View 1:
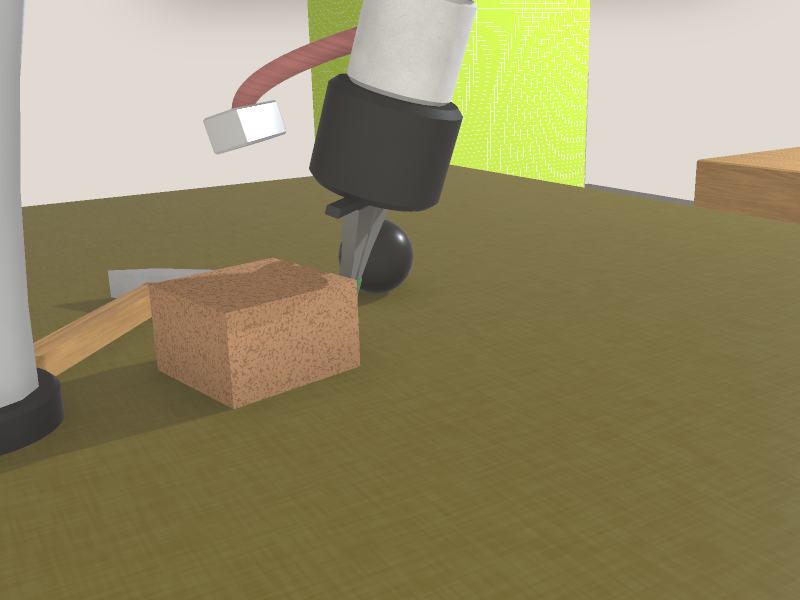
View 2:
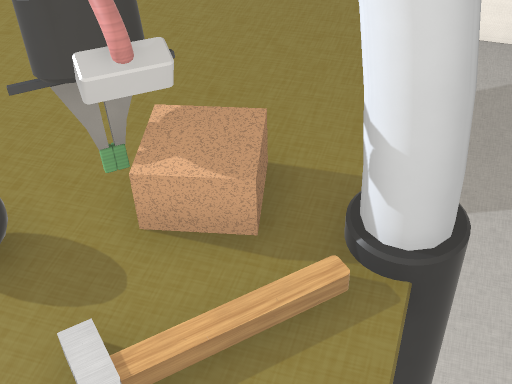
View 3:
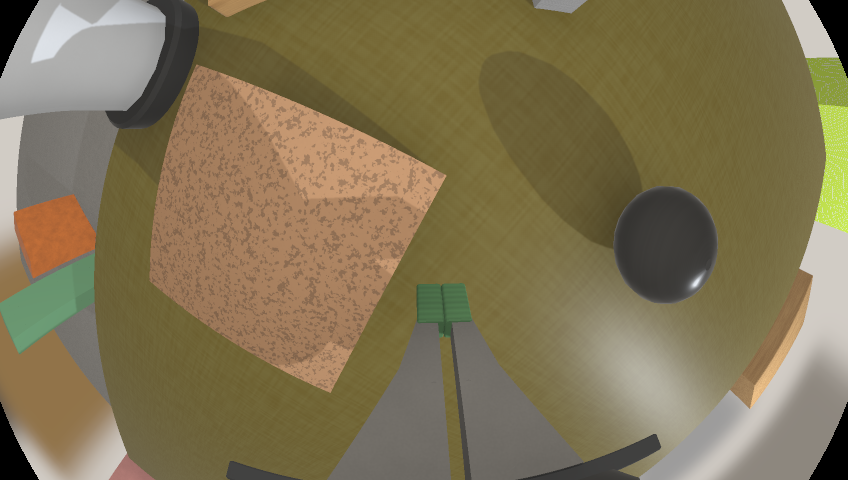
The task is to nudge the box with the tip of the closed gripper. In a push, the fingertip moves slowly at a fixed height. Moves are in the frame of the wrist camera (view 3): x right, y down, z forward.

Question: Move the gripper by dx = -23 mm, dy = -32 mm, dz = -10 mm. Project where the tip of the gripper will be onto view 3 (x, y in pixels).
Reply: [382, 212]

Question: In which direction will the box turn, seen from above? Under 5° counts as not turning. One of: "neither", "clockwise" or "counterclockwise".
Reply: counterclockwise

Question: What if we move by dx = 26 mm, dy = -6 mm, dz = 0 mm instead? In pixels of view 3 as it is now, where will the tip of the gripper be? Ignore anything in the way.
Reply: [501, 276]

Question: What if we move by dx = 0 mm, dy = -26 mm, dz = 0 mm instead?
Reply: [440, 229]
